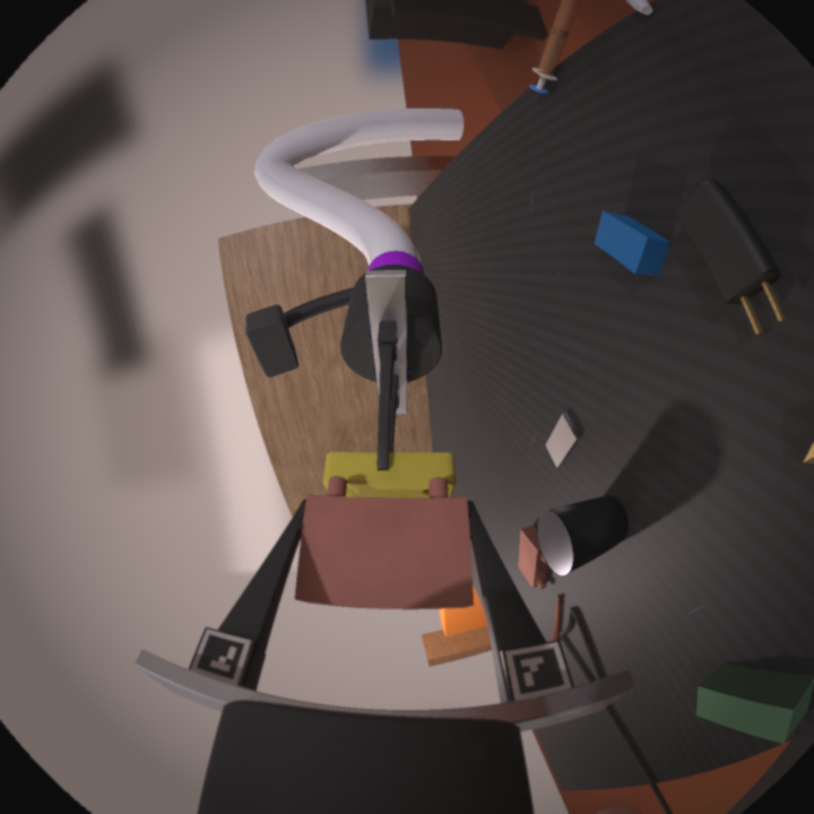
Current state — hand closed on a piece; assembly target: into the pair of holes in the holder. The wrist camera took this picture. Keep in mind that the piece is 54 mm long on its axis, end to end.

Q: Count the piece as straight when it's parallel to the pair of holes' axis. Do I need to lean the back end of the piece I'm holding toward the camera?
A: No.
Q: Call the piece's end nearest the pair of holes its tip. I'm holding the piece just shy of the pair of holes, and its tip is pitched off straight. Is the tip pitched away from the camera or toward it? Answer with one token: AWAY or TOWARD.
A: AWAY
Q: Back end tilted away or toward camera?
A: toward
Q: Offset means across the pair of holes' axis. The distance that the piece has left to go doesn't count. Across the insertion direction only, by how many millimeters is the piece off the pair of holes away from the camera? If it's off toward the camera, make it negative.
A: -21.5 mm
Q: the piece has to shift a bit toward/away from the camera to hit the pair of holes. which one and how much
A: away, 21.5 mm
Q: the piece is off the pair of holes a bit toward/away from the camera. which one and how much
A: toward, 21.5 mm
